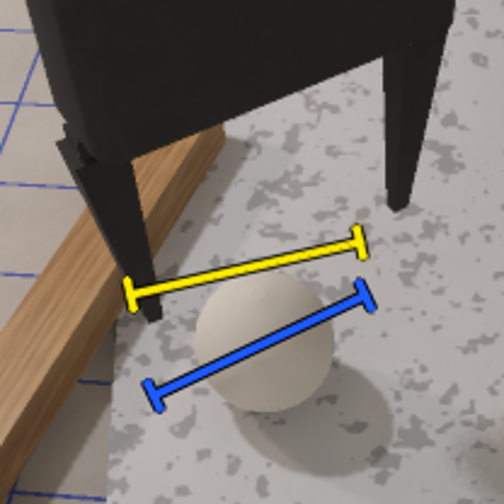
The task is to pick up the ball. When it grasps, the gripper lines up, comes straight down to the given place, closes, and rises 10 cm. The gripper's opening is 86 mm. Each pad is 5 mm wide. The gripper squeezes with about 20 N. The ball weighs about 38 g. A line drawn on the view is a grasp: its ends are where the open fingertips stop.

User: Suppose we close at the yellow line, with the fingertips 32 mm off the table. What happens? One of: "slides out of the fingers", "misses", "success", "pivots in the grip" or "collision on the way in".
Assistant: misses
